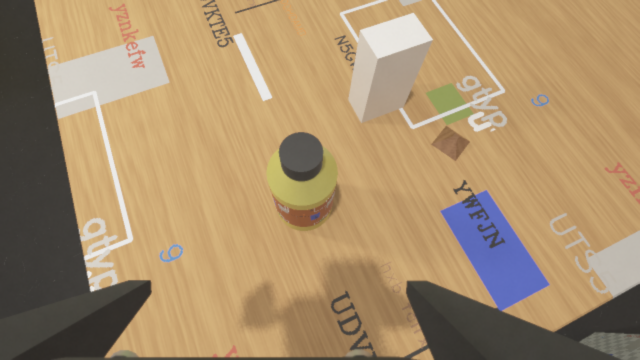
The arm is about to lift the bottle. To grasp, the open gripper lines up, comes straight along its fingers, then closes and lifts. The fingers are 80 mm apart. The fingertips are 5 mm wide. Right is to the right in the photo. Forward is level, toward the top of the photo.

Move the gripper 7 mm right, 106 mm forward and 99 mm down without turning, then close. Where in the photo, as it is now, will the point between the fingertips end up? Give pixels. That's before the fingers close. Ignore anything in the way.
(308, 140)

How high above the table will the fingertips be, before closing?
86 mm

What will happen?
It's held firmly, and lifts cleanly.

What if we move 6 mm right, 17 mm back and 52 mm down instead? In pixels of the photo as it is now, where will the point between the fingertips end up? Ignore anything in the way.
(301, 337)

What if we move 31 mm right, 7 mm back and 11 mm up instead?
(386, 311)

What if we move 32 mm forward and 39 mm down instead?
(290, 220)

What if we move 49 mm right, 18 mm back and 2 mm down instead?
(441, 347)
